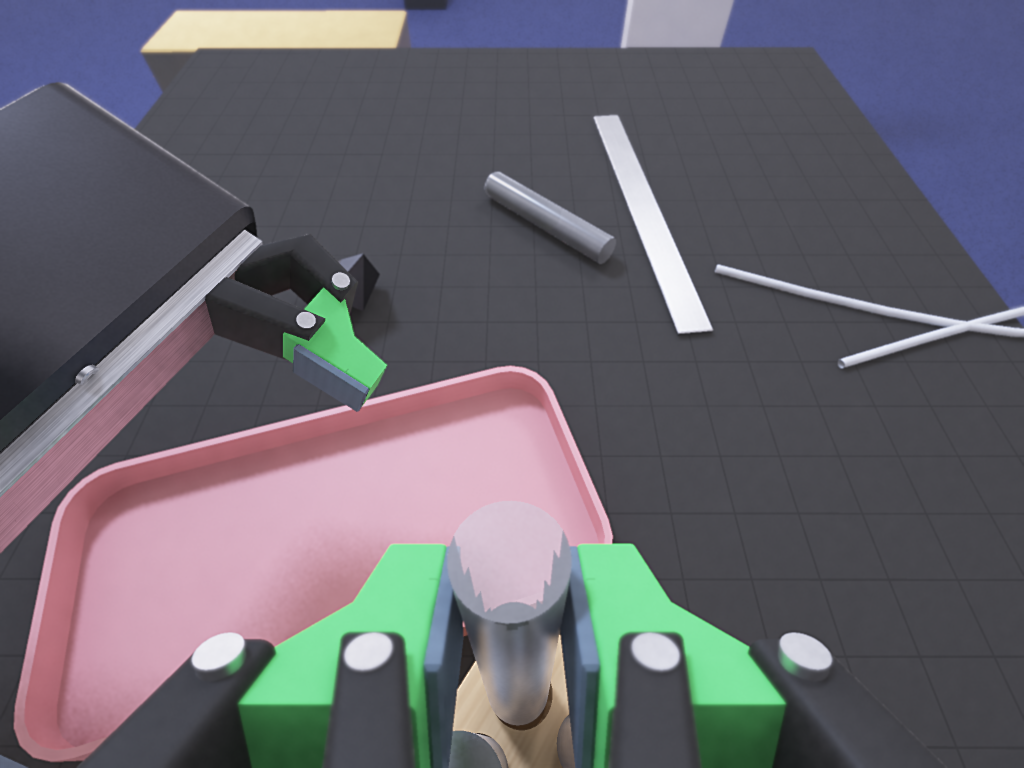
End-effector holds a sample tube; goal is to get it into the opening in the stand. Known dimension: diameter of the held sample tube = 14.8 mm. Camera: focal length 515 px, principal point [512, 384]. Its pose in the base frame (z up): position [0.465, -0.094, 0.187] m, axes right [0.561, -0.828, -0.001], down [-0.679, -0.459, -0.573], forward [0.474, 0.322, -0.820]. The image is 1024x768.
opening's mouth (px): [521, 692]
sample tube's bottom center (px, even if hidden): [517, 689]
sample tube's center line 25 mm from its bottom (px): [516, 667]
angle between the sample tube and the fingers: 58°
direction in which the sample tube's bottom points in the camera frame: [0.02, 0.64, 0.77]
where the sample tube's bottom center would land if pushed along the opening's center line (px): [517, 690]
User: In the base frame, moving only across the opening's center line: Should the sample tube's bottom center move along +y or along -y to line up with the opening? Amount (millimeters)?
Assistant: 1 mm -y
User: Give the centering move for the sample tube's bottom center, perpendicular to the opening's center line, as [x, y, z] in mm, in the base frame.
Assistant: [0.1, -1.0, 0.0]
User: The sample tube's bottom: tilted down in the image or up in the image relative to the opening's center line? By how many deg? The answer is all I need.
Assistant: 5° down
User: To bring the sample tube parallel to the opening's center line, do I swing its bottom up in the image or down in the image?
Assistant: up
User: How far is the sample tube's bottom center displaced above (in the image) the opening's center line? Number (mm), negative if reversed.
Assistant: 0
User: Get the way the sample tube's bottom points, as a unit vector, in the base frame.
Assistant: [-0.06, -0.07, -1.00]
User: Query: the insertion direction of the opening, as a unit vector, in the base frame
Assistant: [0.00, 0.00, -1.00]
